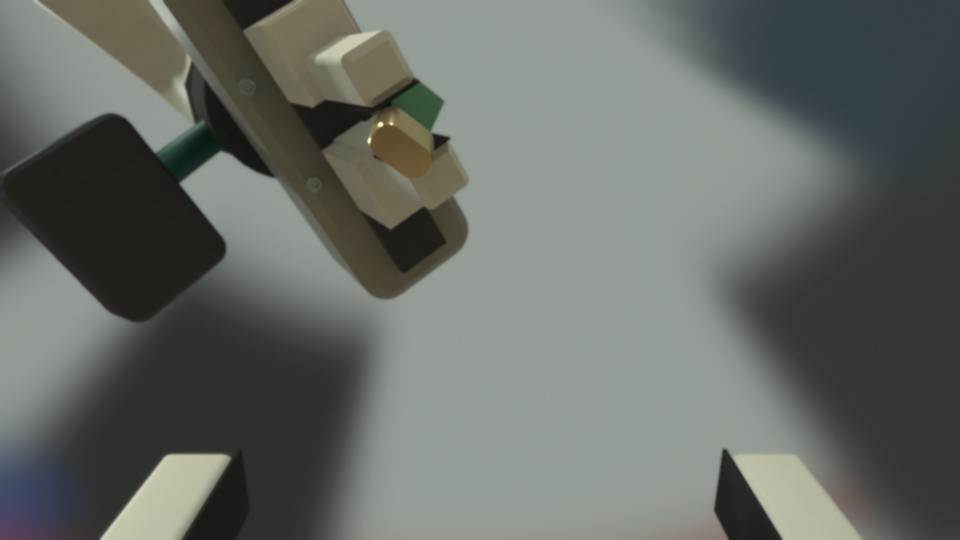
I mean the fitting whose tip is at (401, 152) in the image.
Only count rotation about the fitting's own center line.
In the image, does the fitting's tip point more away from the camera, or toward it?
toward
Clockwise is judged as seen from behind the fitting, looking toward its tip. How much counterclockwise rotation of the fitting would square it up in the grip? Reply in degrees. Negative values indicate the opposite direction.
24
